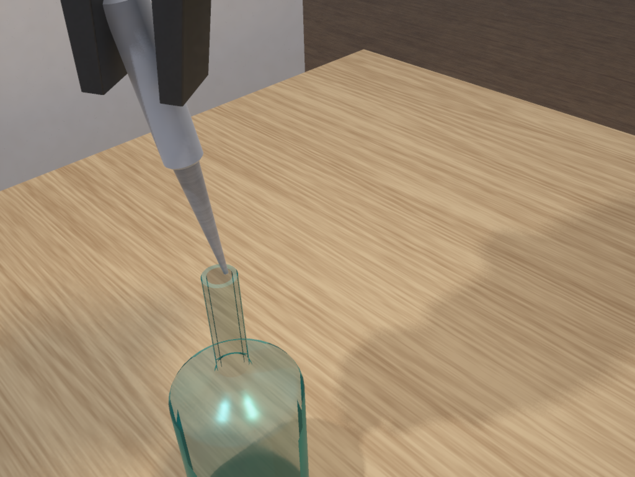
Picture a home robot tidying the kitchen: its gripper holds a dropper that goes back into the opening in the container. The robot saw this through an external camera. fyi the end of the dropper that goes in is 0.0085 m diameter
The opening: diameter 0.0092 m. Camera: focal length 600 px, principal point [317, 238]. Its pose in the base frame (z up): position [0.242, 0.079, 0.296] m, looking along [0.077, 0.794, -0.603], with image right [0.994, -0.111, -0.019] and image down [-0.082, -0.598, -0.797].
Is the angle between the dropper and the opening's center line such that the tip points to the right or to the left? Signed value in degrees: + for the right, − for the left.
+10

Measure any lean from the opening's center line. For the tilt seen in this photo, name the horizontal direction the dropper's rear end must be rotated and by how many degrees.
Right, 10°

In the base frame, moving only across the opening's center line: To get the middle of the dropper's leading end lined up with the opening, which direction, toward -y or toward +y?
+y

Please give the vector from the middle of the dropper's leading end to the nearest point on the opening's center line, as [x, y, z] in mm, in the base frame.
[-2.5, 0.9, 0.0]

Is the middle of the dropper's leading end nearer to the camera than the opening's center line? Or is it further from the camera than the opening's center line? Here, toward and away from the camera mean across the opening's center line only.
nearer

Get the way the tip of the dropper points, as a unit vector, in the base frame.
[0.17, -0.02, -0.99]

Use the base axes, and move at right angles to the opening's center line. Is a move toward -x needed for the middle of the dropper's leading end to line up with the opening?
yes

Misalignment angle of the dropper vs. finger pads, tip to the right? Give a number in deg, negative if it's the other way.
+15

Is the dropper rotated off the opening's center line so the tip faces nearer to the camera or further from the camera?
nearer

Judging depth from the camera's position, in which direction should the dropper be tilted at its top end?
Toward the camera's position

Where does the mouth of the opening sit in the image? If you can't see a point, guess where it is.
[219, 275]

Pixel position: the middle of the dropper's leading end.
[226, 272]

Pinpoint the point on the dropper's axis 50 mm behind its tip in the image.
[178, 144]

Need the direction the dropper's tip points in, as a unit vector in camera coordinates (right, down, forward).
[0.19, 0.78, 0.59]

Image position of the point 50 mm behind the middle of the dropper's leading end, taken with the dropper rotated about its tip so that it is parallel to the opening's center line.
[207, 142]

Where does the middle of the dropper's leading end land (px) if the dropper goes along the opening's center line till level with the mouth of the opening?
[226, 276]
